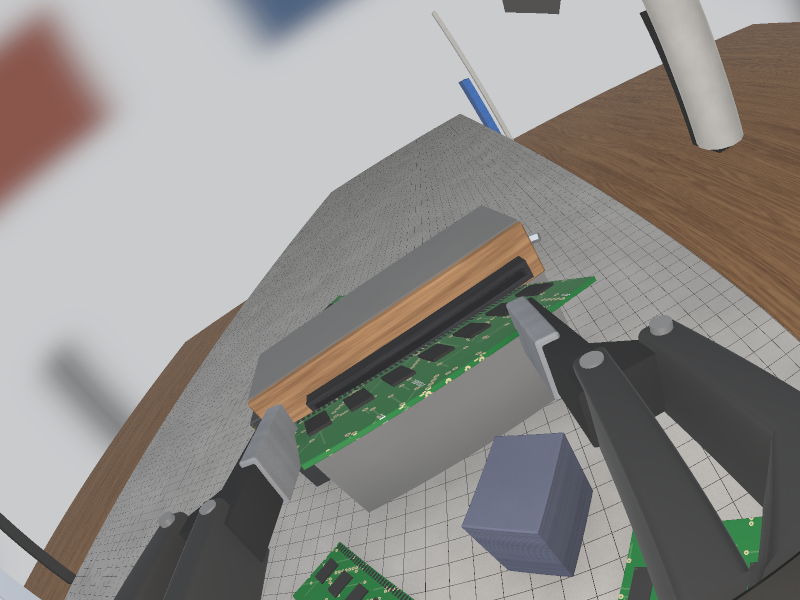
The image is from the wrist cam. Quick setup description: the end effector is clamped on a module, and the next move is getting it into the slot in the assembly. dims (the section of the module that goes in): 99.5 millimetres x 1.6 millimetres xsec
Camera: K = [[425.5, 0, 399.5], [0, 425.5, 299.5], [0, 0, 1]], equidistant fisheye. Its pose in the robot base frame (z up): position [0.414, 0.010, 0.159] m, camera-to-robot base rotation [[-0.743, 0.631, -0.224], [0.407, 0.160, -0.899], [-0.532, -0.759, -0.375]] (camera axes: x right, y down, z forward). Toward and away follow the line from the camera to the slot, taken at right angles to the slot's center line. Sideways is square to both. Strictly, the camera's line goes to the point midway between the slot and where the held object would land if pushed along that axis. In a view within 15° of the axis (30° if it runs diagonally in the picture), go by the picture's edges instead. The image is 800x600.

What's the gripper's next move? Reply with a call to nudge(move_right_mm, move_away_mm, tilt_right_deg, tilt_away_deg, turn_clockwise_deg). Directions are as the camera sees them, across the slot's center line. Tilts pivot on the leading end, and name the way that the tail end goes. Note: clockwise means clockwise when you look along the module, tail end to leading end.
nudge(1.7, 7.0, -16, 17, -9)
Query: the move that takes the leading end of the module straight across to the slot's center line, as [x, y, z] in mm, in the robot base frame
[-0.5, 0.2, -7.2]
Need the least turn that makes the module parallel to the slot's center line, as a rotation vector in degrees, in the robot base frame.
[-13, 4, -18]
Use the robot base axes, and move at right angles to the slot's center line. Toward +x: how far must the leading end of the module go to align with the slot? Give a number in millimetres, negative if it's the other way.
-1
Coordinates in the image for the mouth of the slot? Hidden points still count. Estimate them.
(419, 342)
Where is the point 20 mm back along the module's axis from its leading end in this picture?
(440, 357)
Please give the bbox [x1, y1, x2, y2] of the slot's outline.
[315, 269, 525, 410]
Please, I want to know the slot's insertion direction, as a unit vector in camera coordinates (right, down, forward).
[-0.17, -0.34, 0.93]
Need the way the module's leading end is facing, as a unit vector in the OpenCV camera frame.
[-0.29, 0.03, 0.96]
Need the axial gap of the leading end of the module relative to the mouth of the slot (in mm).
19
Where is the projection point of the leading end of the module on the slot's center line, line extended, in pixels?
(430, 365)
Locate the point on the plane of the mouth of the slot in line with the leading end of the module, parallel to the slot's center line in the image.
(409, 330)
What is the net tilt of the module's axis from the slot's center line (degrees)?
23
